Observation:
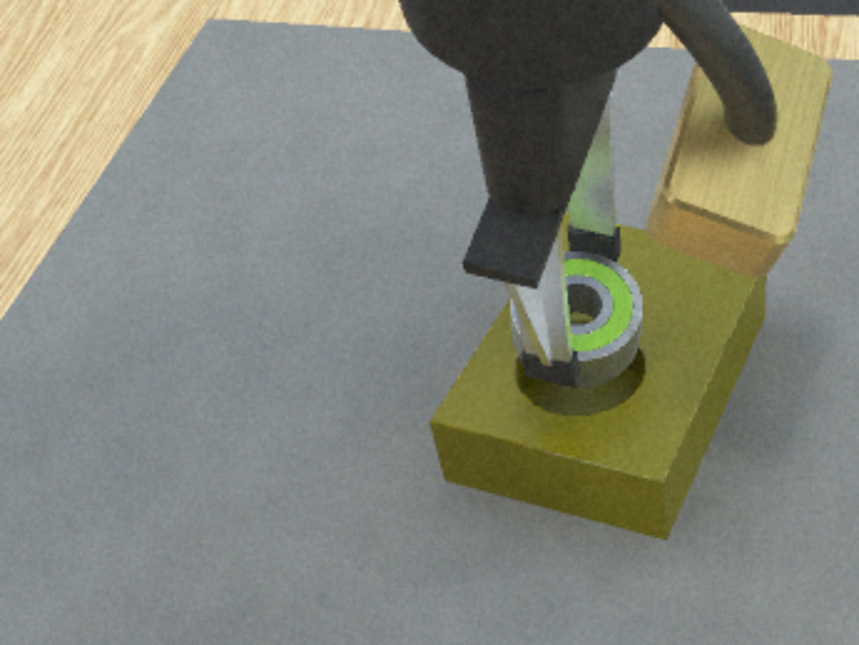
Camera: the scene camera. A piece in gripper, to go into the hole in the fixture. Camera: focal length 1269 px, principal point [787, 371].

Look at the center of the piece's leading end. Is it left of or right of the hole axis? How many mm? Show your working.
Leading end at [577, 333], hole at [581, 366]
Gap along the axis ≈ 9.9 mm
Pushed straight in, it lands at [579, 351]
Its miss has a component of 0.1 px left
Scale that way ≈ 2.75 px/mm
Offset = 0.1 / 2.75 = 0.0 mm
=> 0.0 mm
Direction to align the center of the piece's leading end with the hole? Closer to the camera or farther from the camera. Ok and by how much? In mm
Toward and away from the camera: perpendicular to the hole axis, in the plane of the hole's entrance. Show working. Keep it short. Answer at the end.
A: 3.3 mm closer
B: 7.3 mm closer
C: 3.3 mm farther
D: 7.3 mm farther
Leading end at [577, 333], hole at [581, 366]
Gap along the axis ≈ 9.9 mm
Pushed straight in, it lands at [579, 351]
Its miss has a component of 14.3 px farther from the camera
Scale that way ≈ 1.96 px/mm
Offset = 14.3 / 1.96 = 7.3 mm
=> B
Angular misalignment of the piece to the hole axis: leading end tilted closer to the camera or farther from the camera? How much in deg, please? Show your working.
If it were straight, the piece would be seen about 45° from end-on
It's seen about 32° from end-on
Its upper end leans 45 - 32 = 13° closer to the camera, so its leading end points farther from the camera
=> 13 degrees farther
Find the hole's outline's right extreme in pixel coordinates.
[644, 358]
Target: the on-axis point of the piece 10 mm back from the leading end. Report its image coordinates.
[577, 318]
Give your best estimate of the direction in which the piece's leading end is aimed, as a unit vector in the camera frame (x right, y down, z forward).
[-0.15, 0.50, 0.85]
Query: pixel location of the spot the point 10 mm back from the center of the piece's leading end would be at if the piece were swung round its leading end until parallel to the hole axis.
[574, 313]
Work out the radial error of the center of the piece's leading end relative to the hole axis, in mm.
7.3
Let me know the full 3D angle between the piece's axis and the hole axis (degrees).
14
